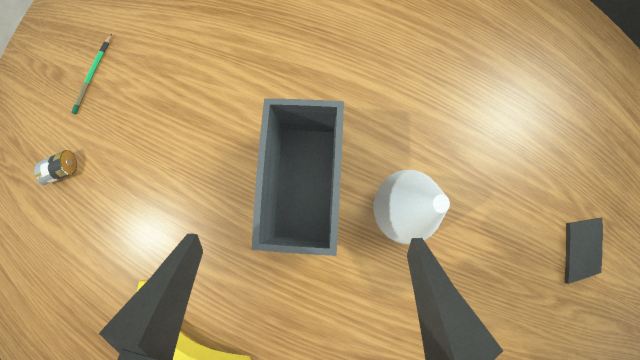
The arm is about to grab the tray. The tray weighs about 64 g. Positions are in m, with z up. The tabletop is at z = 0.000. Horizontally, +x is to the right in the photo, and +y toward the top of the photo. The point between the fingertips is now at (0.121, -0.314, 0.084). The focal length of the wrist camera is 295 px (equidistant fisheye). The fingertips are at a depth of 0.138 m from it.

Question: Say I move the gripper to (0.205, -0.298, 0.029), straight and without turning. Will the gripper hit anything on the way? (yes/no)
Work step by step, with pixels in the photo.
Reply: Path of the gripper's tip: (302, 247) to (430, 211)
Height above the table: 0.084 m to 0.029 m
After 0.050 m, a finger hits the tray at (276, 245).
Answer: yes
